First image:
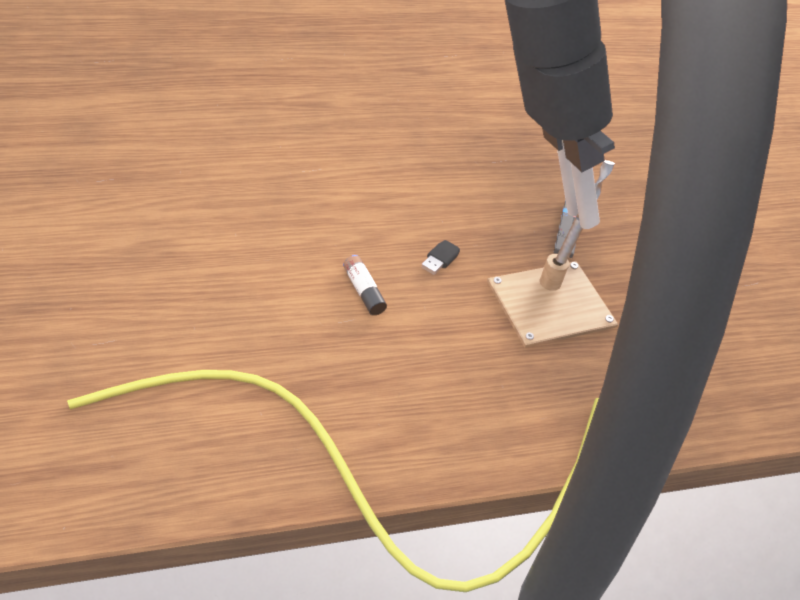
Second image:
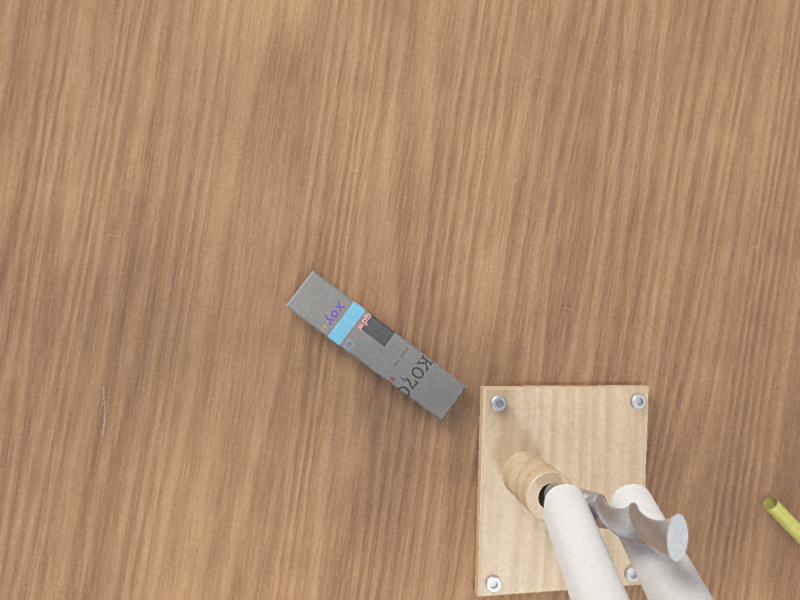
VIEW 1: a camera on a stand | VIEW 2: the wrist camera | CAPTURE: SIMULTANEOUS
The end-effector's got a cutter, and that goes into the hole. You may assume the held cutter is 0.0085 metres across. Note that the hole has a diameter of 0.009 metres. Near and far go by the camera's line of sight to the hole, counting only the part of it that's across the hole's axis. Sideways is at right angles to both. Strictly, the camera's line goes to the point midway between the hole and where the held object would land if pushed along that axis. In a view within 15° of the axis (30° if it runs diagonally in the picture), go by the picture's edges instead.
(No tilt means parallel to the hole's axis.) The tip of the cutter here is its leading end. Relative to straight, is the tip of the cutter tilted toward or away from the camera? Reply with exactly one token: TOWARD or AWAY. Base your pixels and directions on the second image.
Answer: AWAY
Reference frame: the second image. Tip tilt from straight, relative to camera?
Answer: 18° away from the camera.
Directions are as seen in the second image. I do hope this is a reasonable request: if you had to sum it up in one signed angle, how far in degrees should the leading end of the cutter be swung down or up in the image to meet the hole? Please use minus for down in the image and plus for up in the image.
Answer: +6°
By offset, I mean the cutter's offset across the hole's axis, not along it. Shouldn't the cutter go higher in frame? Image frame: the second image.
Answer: No
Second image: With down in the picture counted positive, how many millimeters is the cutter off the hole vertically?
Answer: -1.5 mm
